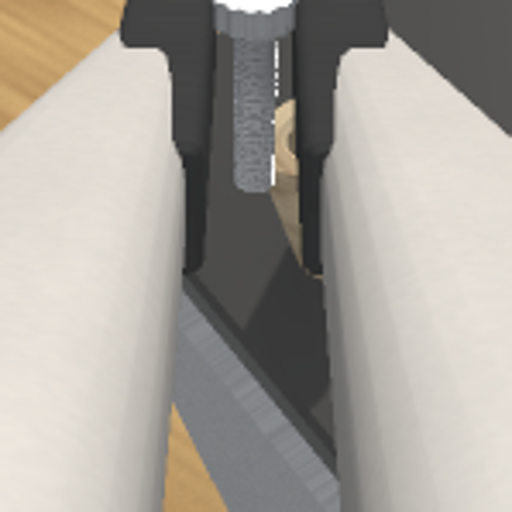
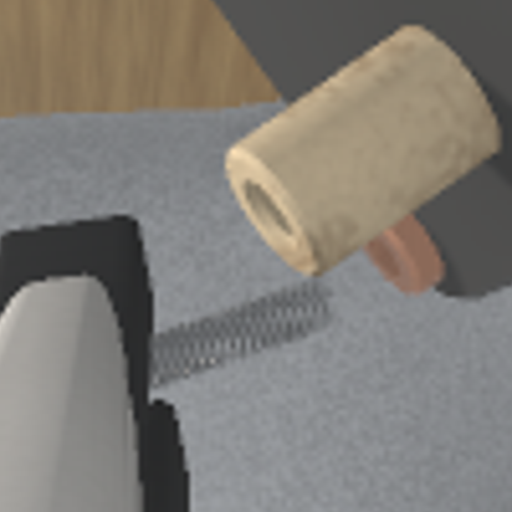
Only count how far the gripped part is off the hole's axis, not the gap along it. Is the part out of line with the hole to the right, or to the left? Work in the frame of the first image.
left
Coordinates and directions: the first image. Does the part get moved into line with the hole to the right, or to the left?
right
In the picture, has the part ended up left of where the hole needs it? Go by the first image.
Yes
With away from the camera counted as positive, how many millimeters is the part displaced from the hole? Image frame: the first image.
-2.8 mm
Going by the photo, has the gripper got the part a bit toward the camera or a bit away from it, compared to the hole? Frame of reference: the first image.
A bit toward the camera, 2.8 mm.
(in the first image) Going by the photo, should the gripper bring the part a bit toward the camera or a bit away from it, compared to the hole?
A bit away from the camera, 2.8 mm.
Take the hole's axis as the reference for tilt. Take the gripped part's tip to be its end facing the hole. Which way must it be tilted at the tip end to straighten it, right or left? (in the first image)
right
